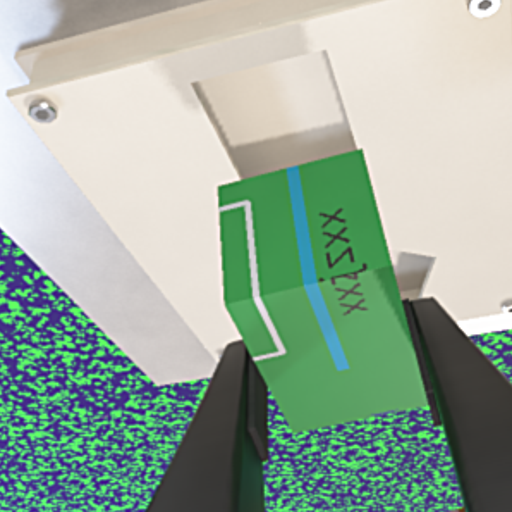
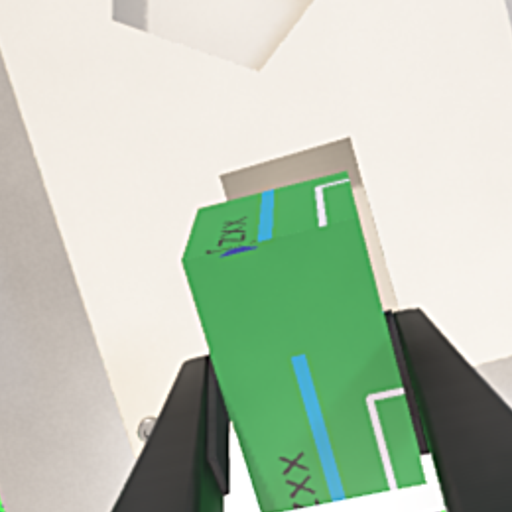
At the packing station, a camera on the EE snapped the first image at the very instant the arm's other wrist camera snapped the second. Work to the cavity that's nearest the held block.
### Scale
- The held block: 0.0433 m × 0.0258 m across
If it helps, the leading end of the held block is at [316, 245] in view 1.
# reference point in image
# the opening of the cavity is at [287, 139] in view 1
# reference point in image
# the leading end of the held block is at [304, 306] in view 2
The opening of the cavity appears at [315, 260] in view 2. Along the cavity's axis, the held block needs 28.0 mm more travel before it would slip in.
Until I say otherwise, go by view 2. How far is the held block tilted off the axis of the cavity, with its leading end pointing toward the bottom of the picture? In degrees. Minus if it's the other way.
-7
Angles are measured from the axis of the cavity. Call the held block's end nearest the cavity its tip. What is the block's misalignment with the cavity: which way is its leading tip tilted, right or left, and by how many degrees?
Right, 2 degrees
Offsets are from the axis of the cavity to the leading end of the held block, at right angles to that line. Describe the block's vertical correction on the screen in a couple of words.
Move it up
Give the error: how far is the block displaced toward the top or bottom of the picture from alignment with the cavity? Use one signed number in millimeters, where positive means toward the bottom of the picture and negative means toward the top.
+1.4 mm
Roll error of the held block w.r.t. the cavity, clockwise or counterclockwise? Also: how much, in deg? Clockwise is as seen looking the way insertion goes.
clockwise, 1°
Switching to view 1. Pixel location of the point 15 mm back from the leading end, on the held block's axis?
[327, 309]
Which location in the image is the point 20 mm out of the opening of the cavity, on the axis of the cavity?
[293, 215]
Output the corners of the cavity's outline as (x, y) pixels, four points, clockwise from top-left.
[190, 83], [326, 49], [369, 187], [256, 210]
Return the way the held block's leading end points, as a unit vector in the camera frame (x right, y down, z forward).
[-0.08, -0.70, 0.71]
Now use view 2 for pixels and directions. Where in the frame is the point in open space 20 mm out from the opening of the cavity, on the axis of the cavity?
[323, 286]
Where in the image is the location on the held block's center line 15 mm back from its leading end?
[305, 344]
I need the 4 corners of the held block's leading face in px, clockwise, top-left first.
[197, 208], [347, 170], [406, 400], [264, 430]
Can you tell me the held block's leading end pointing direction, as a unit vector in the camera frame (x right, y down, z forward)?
[0.08, -0.26, 0.96]
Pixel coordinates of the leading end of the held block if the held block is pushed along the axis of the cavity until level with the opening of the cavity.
[295, 267]
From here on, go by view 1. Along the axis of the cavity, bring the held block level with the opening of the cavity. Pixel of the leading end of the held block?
[305, 134]
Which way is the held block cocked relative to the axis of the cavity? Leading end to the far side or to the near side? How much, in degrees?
far side, 7°
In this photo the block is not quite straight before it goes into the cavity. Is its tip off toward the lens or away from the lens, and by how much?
Away from the lens, 7°
